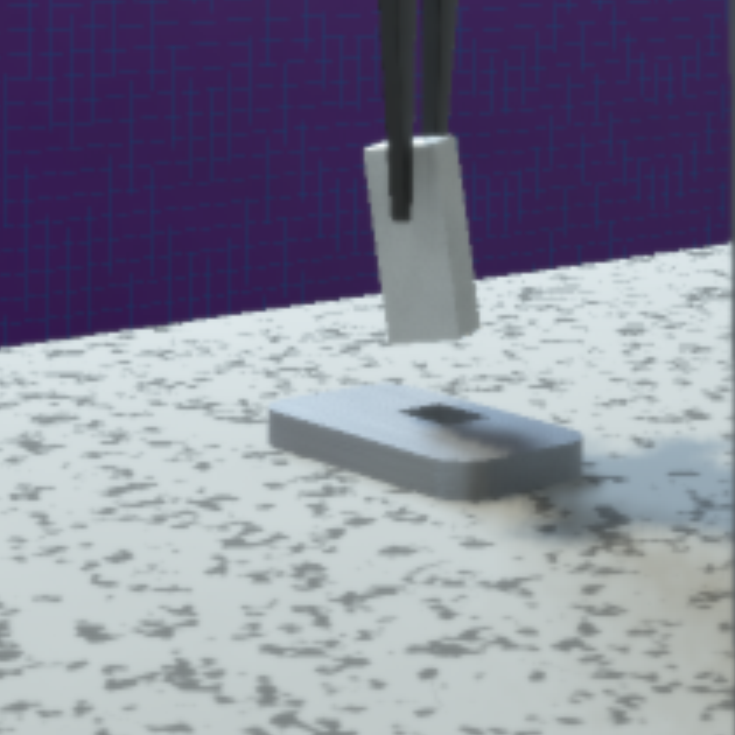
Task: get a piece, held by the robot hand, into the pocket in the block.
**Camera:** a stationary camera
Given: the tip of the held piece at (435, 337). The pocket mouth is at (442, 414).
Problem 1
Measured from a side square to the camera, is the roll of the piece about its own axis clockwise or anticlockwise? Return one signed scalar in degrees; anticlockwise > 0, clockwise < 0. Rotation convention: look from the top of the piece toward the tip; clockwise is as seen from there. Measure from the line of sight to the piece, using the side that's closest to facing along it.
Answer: -25

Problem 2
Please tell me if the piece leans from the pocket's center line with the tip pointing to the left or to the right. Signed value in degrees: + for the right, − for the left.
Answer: 8

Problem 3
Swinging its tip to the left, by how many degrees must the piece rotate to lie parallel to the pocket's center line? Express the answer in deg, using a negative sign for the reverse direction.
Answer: 8

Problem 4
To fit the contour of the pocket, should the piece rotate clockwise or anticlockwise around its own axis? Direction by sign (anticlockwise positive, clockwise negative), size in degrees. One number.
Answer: -27

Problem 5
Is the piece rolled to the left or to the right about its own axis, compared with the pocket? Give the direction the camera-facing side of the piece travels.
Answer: Right

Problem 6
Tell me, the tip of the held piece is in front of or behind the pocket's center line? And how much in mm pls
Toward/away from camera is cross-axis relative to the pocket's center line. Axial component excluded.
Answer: Hard to tell from this view: probably between 8.0 mm in front and 9.0 mm behind. I'd look again from closer, or from another side.

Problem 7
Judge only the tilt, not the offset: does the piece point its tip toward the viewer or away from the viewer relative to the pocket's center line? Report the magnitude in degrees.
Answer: 2° toward
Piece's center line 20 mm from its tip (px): (424, 259)
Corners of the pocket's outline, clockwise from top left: (395, 411), (439, 403), (491, 417), (446, 425)
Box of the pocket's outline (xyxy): [395, 403, 491, 425]
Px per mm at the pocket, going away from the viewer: 0.9
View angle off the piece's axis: 81°
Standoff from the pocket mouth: 20.1 mm
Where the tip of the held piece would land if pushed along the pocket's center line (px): (434, 416)
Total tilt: 8°
